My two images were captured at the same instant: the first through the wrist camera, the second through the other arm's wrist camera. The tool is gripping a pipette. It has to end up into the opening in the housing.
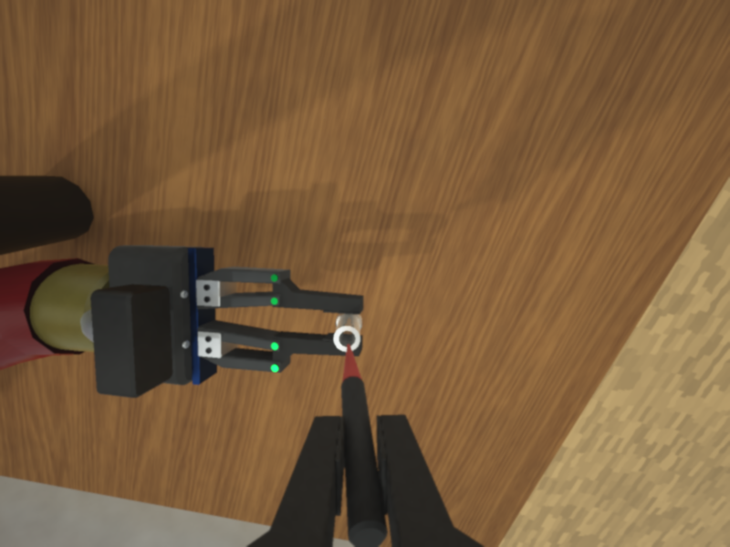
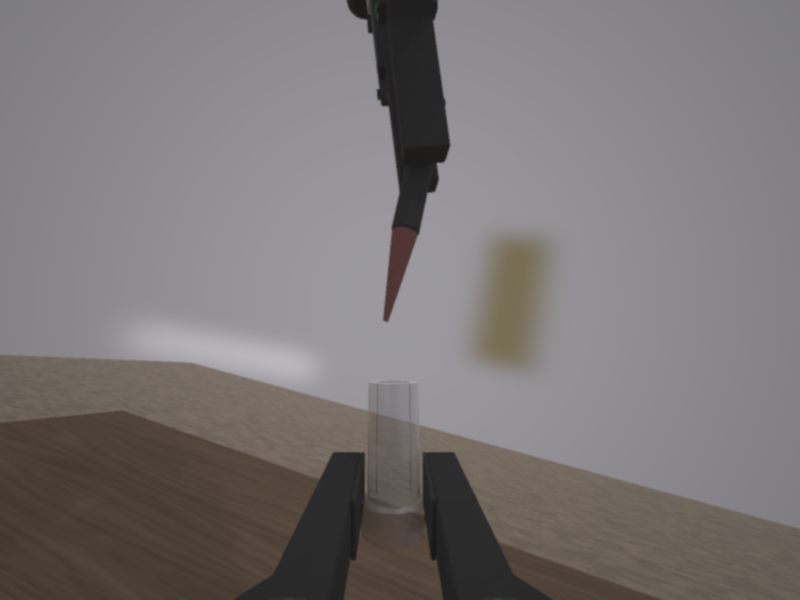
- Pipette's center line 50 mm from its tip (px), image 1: (356, 423)
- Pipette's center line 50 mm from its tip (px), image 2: (416, 180)

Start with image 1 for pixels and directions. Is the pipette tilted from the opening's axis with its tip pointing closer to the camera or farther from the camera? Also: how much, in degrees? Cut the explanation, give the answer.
Closer, 11°

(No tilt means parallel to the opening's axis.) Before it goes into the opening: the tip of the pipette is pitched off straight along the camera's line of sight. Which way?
Toward the lens
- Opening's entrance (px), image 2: (393, 381)
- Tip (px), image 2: (385, 321)
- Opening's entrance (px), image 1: (347, 338)
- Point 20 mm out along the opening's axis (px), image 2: (393, 313)
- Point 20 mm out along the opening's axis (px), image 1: (345, 351)

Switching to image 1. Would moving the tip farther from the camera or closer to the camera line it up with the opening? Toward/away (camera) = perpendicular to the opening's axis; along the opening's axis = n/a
Farther

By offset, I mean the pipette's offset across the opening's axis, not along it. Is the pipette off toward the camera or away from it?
toward

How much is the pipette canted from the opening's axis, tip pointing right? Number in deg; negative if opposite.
-6
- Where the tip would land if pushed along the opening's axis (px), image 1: (349, 334)
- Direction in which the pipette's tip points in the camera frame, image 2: [-0.20, 0.95, -0.25]
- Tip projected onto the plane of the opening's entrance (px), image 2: (385, 381)
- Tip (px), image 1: (348, 345)
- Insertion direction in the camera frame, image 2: [0.00, 0.99, -0.17]
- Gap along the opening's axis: 18.0 mm
